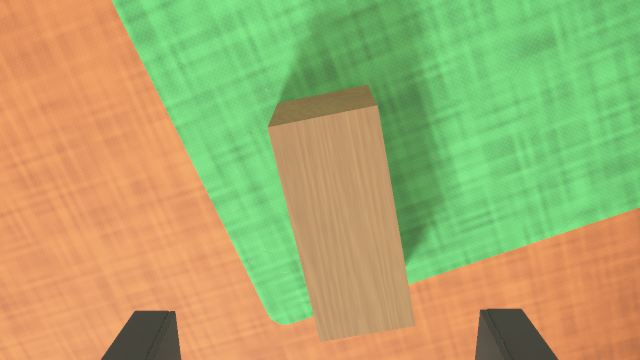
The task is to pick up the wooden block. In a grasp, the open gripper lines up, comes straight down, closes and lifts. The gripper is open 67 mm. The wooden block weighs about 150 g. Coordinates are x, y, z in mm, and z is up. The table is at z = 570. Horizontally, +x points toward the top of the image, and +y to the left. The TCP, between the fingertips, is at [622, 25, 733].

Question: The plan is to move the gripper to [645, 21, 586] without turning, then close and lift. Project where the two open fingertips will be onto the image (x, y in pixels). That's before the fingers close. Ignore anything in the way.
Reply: [263, 105] and [405, 104]

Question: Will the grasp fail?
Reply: No

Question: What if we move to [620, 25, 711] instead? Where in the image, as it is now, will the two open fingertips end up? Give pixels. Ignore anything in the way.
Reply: [201, 292] and [453, 291]

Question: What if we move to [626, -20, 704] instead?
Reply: [368, 263] and [613, 261]

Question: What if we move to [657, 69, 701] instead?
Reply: [32, 148] and [289, 145]

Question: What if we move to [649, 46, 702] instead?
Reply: [124, 180] and [377, 178]
